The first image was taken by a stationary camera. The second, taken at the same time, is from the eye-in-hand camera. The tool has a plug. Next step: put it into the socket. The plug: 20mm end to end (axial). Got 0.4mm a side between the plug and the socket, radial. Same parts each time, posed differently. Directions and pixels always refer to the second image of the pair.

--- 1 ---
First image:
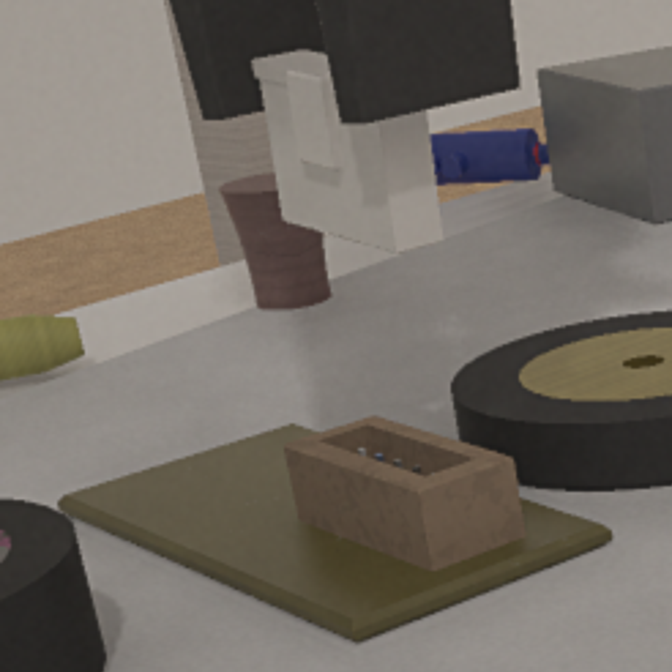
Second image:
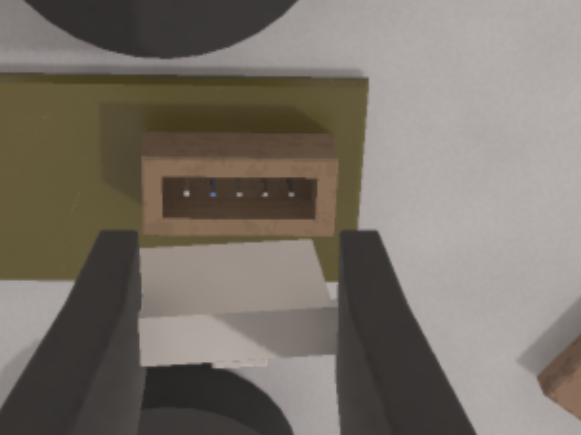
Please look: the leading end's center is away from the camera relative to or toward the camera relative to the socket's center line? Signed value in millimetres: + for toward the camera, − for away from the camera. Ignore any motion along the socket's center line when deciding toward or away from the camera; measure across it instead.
2.7

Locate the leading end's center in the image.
x=226, y=263

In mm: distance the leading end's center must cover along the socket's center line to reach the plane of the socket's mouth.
26.6 mm

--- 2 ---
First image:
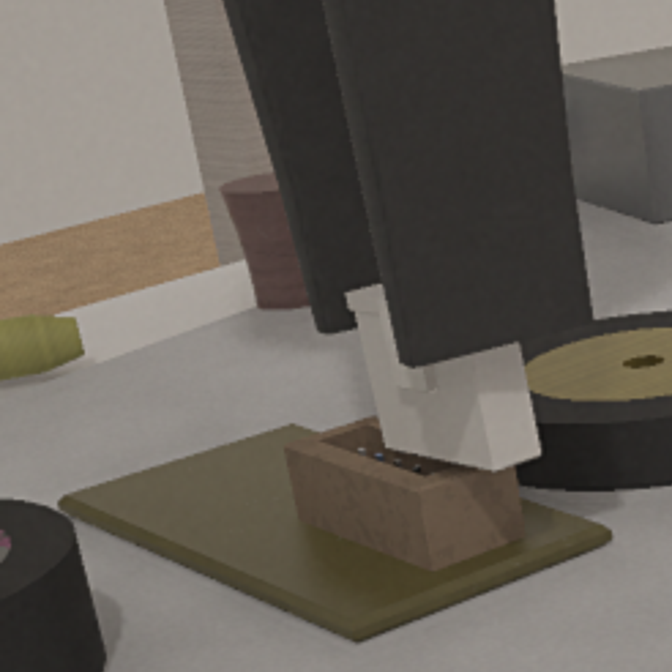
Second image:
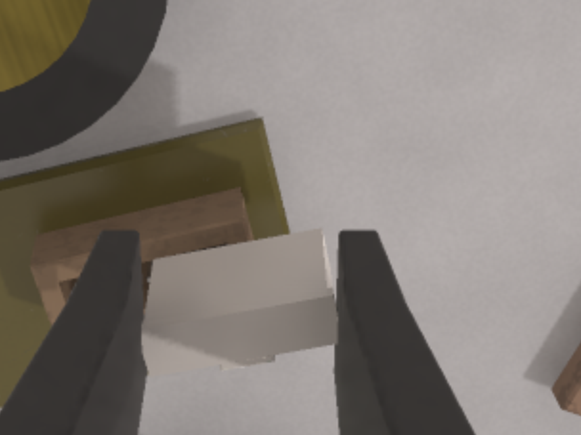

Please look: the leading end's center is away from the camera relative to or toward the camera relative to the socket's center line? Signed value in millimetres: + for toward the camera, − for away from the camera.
3.7

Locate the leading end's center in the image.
x=242, y=263

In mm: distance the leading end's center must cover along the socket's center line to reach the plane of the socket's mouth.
1.9 mm
